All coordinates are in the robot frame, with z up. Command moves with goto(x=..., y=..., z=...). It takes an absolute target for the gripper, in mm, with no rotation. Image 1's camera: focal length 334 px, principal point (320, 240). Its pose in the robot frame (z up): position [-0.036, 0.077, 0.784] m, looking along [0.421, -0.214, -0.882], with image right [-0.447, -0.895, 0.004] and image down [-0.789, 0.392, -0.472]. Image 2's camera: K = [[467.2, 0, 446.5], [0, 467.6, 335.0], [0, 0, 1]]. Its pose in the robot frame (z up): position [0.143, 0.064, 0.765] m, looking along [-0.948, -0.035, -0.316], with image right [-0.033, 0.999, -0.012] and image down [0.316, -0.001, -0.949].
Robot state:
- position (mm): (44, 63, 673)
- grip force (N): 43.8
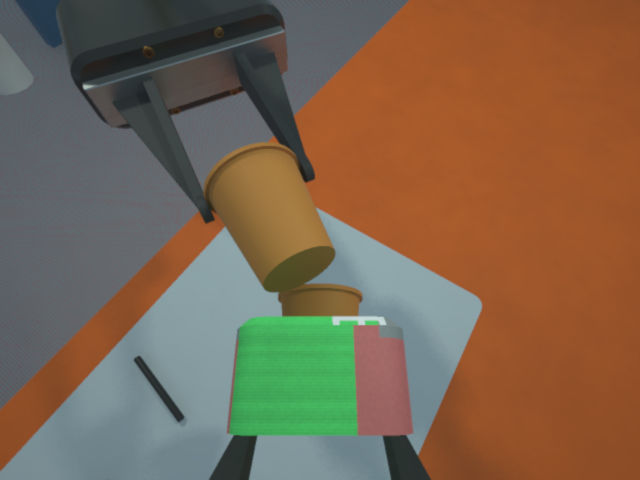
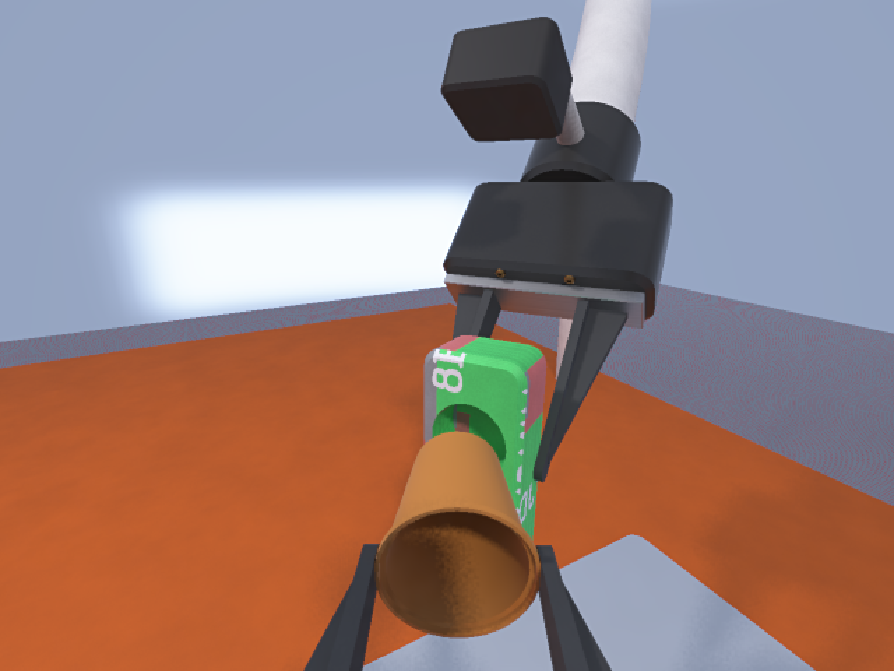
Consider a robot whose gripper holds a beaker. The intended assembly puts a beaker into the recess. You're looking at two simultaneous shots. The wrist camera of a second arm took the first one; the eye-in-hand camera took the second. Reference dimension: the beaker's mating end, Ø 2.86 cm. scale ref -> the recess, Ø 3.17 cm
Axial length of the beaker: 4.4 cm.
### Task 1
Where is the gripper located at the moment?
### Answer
(44, 63, 673)
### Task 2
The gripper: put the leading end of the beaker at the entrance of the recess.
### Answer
goto(x=21, y=67, z=669)
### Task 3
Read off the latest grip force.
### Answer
43.8 N
